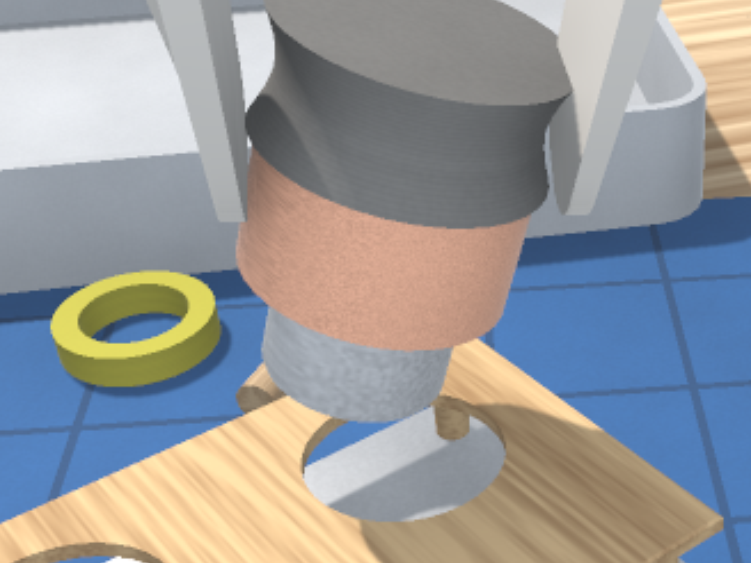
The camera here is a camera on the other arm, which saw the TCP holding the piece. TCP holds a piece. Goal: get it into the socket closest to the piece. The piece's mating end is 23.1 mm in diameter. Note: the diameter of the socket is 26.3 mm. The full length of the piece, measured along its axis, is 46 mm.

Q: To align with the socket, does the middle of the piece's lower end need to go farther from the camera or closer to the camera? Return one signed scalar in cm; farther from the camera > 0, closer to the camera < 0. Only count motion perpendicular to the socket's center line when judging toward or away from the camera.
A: -0.56
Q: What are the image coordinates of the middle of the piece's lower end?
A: (352, 369)
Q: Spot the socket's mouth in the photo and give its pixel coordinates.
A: (404, 453)
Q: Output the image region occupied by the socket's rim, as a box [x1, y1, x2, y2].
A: [301, 392, 505, 521]
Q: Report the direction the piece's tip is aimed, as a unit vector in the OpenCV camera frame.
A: [-0.29, 0.79, 0.54]
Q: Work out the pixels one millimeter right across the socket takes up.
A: 7.8
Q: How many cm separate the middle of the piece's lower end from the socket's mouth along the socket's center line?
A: 1.02 cm
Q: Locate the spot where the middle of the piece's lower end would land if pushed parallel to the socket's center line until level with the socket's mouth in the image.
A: (362, 432)
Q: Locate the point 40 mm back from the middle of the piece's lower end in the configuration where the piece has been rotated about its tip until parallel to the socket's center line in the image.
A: (308, 72)
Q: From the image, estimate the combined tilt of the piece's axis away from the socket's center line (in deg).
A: 17 degrees
